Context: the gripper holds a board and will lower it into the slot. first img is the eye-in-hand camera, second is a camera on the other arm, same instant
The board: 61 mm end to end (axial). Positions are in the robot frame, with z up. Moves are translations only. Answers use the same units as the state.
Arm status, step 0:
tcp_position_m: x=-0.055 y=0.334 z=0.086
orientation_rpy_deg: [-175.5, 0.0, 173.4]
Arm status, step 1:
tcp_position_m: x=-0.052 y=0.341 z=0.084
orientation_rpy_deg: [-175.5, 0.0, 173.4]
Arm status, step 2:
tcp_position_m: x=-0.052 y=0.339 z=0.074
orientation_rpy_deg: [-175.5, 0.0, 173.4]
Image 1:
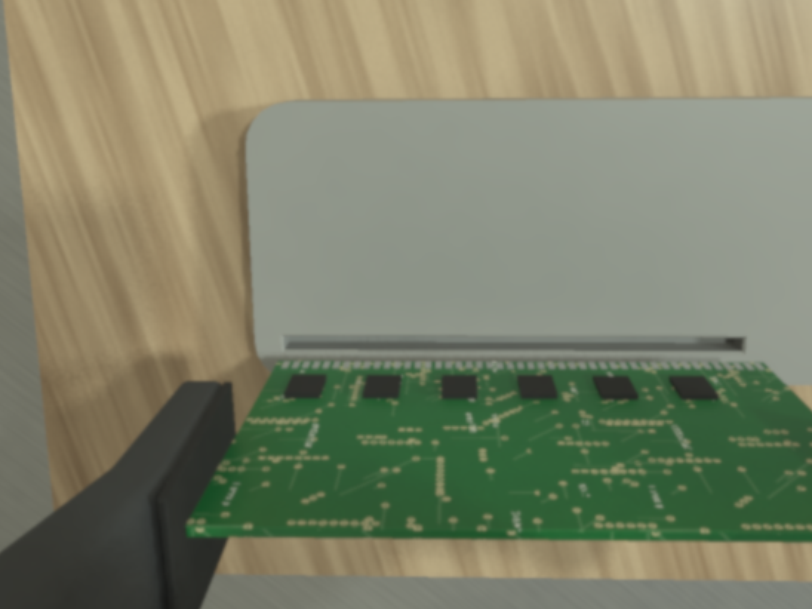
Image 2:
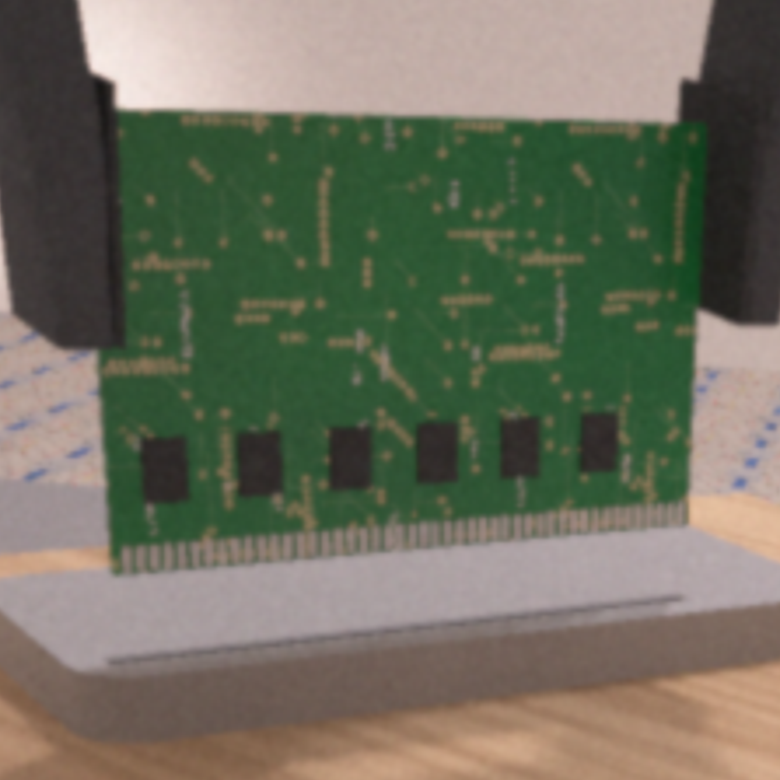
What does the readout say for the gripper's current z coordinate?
0.074
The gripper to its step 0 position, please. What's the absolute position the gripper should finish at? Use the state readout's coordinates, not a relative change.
x=-0.055 y=0.334 z=0.086
